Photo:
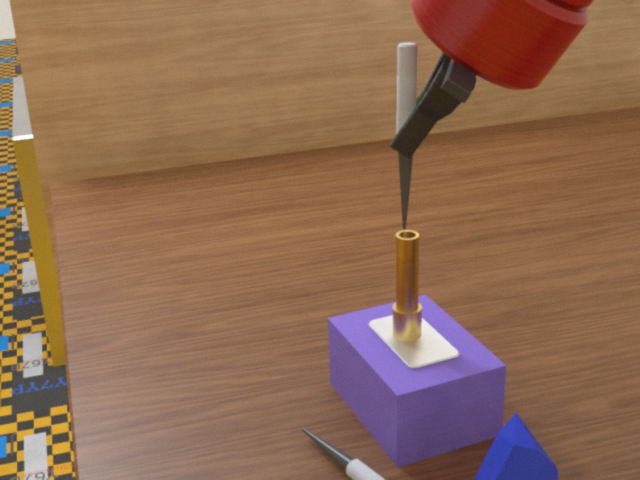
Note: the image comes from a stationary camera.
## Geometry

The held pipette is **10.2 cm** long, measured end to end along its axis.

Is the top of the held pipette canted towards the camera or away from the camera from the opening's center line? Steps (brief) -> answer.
If it were straight, the held pipette would be seen about 66° from end-on
It's seen about 71° from end-on
Its top leans 71 - 66 = 5° away from the camera, so its bottom points towards the camera
=> Away
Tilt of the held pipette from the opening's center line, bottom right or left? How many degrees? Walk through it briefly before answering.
Bottom at (404, 228)
50 mm back along its center line: (405, 140)
If it were straight, that would be at (404, 143)
The difference has a component of 1.3 px right
At about 1.88 px/mm, that's 1.3 / 1.88 = 0.7 mm
Its top leans asin(0.7 / 50) = 1° that way, so its bottom points left
=> Left, 1°
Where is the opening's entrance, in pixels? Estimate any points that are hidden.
(407, 234)
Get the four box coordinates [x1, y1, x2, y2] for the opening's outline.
[398, 231, 415, 238]
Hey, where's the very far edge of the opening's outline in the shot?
(407, 231)
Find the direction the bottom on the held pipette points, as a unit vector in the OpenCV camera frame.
[0.02, 0.94, 0.34]
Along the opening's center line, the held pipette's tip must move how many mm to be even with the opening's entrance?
4.5 mm
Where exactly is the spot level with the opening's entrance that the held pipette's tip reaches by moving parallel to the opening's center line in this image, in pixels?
(404, 236)
